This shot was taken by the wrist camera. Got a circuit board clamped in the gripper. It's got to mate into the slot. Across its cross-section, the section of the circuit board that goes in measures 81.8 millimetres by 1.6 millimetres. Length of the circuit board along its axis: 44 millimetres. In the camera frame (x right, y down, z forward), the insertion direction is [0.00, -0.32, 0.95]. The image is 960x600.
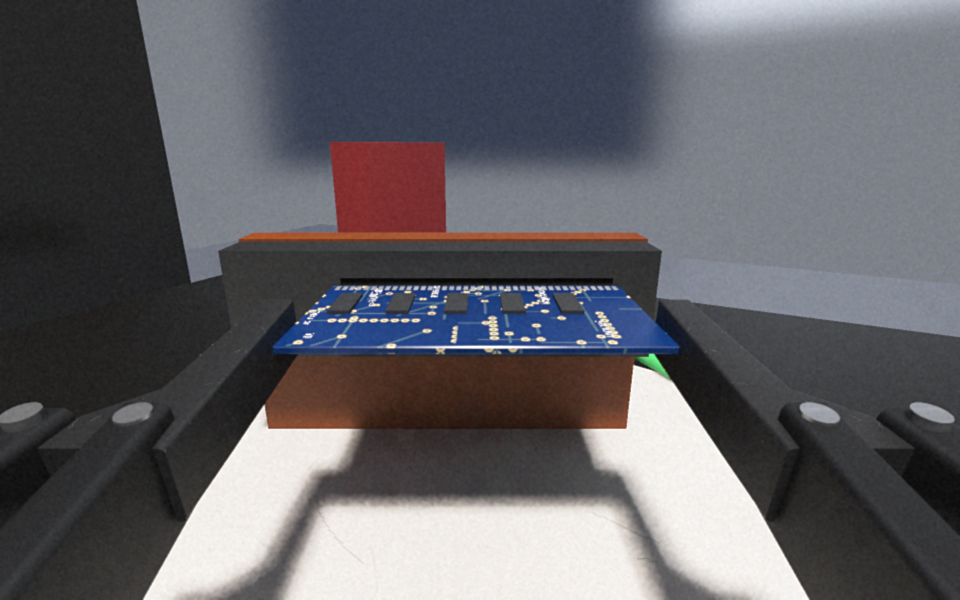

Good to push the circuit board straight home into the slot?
Yes. It's lined up and straight, so slide it straight in.
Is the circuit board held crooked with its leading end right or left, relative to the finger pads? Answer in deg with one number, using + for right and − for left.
0
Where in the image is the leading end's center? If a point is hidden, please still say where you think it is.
[476, 288]
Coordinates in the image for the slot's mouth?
[476, 281]
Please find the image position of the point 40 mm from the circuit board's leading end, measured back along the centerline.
[476, 343]
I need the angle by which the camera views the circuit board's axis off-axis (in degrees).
17 degrees
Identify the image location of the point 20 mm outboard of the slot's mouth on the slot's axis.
[476, 302]
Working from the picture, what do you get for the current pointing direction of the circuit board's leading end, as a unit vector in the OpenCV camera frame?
[0.00, -0.32, 0.95]
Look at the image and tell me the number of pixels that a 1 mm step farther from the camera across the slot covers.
3.2
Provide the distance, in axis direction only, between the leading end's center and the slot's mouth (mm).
8 mm
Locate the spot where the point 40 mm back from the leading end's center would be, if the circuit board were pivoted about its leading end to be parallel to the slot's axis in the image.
[476, 343]
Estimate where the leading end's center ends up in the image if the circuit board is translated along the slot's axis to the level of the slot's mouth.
[476, 281]
